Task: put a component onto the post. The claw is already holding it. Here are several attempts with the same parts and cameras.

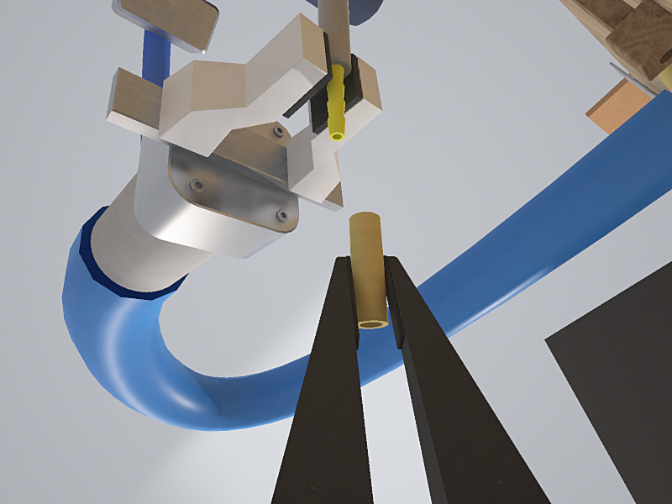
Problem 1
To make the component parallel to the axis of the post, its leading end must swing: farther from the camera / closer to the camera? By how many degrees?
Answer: closer, 3°
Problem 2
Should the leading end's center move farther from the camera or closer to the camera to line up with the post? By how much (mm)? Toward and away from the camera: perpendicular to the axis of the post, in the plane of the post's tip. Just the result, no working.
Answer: closer, 3 mm

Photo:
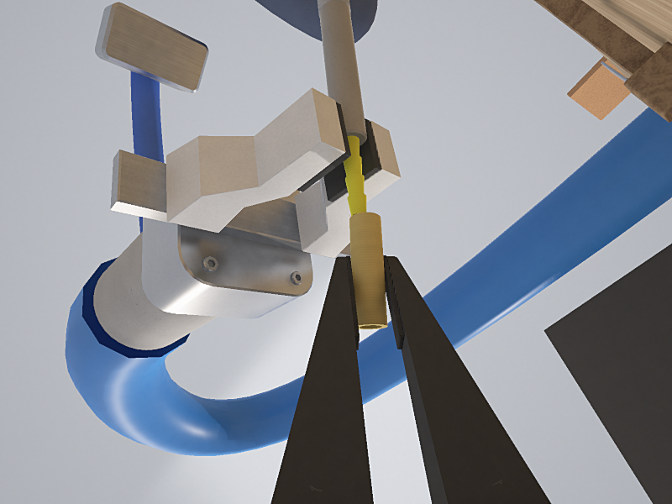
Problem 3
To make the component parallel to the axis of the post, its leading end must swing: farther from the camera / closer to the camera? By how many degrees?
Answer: closer, 1°
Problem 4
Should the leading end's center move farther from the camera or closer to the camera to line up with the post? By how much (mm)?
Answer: 0 mm

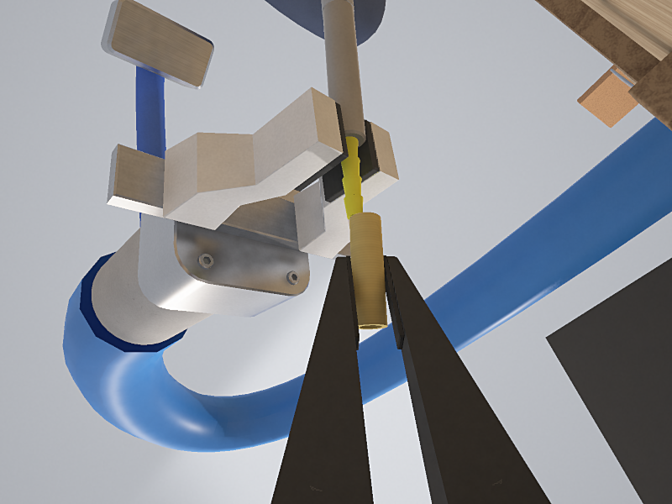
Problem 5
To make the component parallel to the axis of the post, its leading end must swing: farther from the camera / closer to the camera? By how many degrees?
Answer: 0°
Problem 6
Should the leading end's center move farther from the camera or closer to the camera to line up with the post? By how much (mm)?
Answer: 0 mm

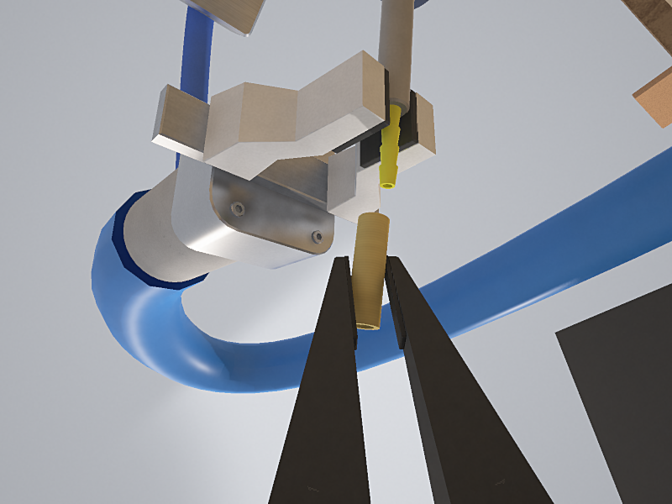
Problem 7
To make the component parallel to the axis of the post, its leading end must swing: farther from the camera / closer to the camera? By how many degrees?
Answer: closer, 5°
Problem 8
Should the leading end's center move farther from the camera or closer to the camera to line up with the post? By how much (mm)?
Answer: 0 mm

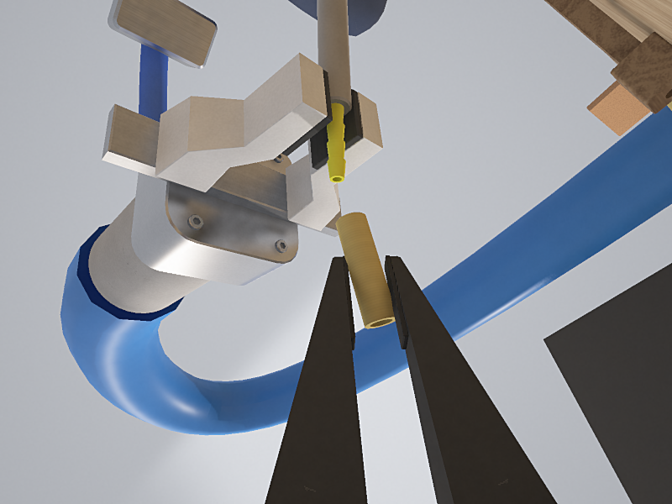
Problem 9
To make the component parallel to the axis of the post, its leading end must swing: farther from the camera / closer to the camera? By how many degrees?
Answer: closer, 4°
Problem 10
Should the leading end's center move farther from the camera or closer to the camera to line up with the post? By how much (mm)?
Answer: 0 mm

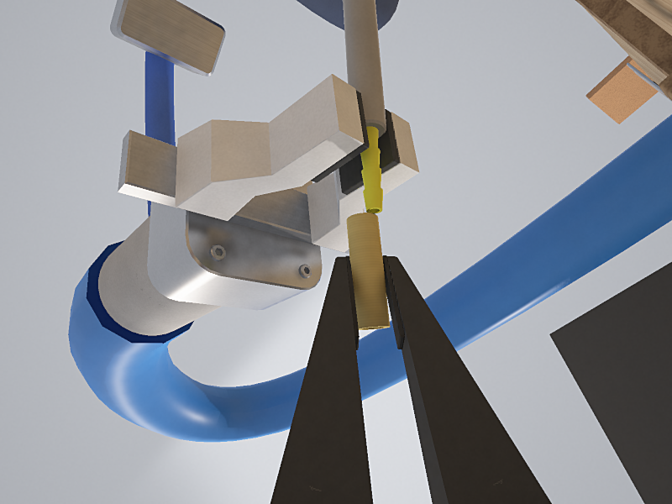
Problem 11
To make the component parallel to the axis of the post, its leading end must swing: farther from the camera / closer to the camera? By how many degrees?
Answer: farther, 3°
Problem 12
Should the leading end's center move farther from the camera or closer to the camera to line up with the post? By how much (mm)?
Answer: closer, 3 mm

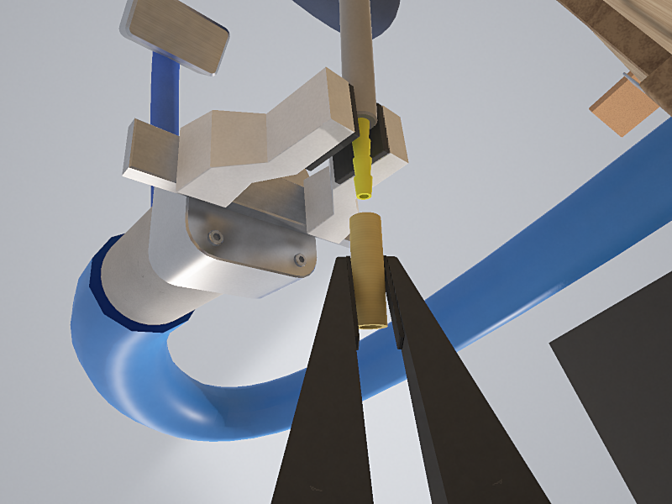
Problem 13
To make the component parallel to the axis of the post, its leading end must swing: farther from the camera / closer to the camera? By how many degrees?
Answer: 0°
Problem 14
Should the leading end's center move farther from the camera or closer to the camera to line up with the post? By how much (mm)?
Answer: 0 mm

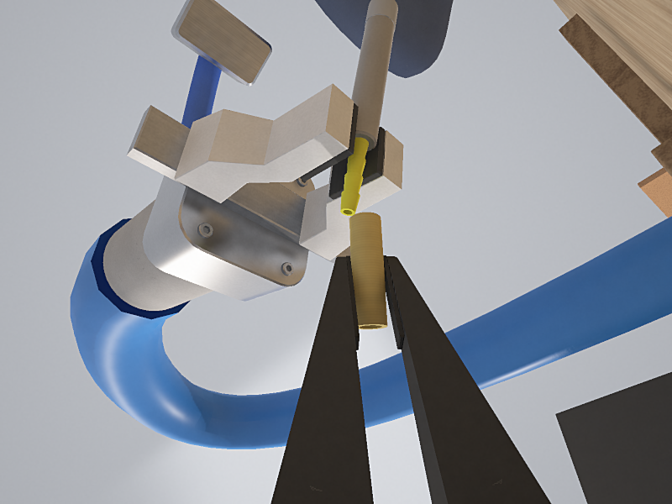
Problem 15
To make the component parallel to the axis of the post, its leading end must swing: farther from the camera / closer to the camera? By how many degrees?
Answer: farther, 4°
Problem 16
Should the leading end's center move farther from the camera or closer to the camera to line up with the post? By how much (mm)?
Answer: farther, 2 mm
